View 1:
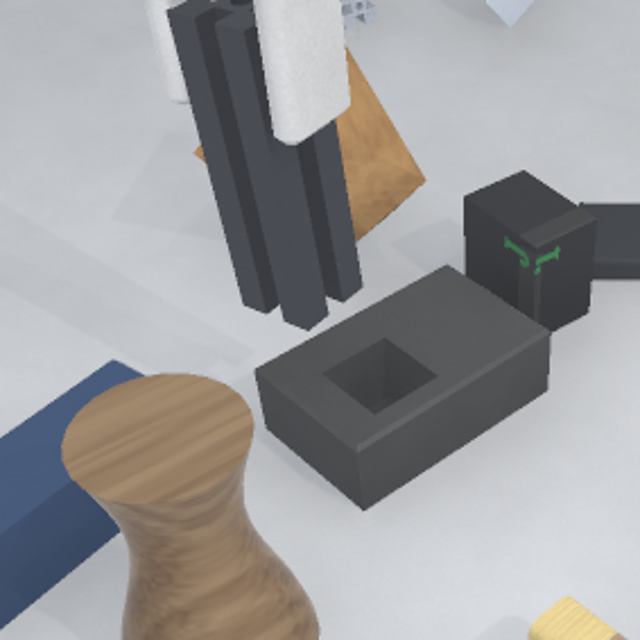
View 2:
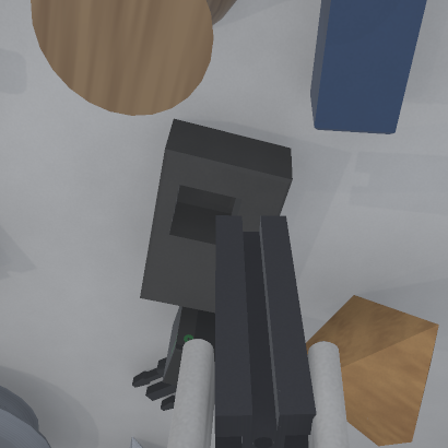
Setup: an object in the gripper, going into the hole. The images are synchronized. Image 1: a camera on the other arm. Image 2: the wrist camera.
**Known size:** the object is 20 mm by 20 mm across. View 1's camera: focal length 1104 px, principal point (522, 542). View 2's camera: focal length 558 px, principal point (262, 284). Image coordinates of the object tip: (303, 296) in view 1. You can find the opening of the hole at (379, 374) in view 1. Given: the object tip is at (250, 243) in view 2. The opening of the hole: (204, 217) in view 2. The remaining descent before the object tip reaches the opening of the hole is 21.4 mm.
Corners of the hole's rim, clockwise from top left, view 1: (321, 373), (385, 337), (438, 376), (374, 415)
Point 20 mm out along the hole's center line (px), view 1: (373, 309)
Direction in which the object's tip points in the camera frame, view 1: [0.03, 0.68, 0.73]
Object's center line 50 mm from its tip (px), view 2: (259, 378)
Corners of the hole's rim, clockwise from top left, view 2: (179, 184), (242, 199), (228, 247), (169, 234)
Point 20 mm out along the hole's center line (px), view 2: (198, 255)
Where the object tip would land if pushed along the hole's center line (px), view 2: (252, 202)
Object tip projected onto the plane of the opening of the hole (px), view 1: (314, 366)

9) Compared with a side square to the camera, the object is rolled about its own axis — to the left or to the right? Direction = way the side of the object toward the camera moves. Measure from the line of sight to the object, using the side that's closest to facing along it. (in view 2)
Right

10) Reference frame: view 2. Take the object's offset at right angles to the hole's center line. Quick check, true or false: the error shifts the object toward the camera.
True

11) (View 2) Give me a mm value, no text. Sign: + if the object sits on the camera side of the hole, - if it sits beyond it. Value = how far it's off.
8

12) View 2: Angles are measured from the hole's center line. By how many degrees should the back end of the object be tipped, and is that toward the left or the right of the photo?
4°, toward the left.

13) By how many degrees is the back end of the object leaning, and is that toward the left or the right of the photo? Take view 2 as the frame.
4°, toward the right.

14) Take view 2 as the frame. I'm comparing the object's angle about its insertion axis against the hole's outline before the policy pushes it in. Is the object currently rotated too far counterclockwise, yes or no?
Yes.

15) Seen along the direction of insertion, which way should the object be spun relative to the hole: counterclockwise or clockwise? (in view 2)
It should be spun clockwise.

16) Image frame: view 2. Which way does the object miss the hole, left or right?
right

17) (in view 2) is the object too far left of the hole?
no
